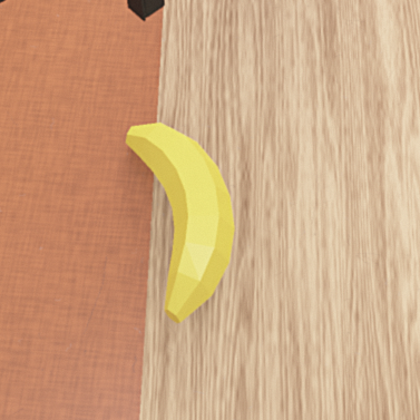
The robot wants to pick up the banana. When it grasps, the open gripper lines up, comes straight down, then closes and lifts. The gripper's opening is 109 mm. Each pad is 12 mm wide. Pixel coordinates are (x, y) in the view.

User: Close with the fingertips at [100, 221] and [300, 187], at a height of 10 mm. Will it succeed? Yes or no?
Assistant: Yes
